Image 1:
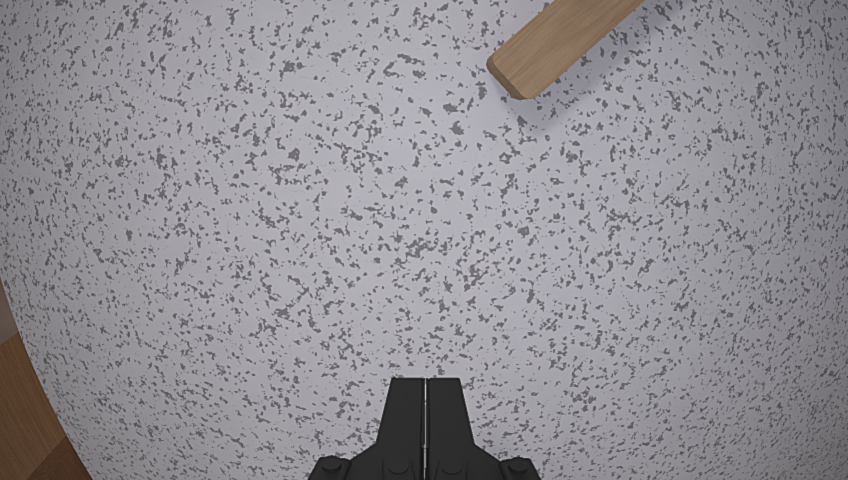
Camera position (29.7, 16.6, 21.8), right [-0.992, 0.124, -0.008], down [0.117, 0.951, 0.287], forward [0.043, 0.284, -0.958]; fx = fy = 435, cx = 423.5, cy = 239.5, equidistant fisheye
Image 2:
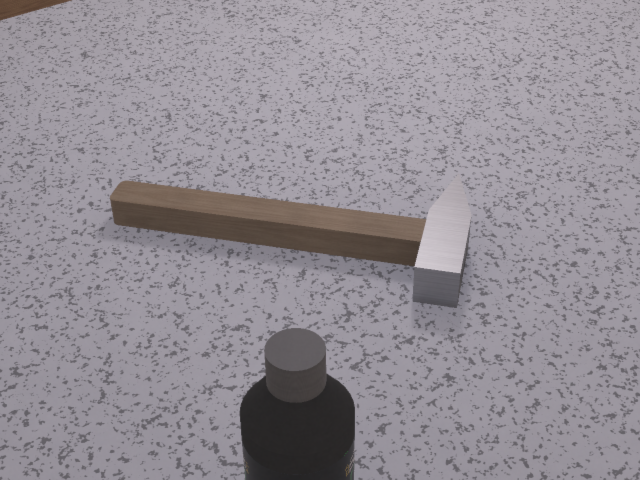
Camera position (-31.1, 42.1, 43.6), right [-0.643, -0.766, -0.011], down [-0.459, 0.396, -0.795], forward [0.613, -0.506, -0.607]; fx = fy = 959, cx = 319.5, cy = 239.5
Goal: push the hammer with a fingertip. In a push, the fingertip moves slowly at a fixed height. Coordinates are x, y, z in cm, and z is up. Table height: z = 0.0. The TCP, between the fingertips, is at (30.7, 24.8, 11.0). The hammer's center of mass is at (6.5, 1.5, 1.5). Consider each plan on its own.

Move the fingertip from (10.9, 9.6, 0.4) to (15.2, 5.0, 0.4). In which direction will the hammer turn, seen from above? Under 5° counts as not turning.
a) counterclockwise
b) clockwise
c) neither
b

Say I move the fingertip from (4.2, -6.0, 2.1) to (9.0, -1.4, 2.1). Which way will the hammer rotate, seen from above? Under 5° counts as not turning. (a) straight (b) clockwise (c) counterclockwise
c

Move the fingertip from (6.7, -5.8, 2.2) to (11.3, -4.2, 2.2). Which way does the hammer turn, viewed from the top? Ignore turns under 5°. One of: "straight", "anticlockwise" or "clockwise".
anticlockwise

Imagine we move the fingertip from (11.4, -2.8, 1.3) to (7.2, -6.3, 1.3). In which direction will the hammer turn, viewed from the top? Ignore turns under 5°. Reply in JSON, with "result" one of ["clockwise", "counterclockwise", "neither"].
{"result": "clockwise"}
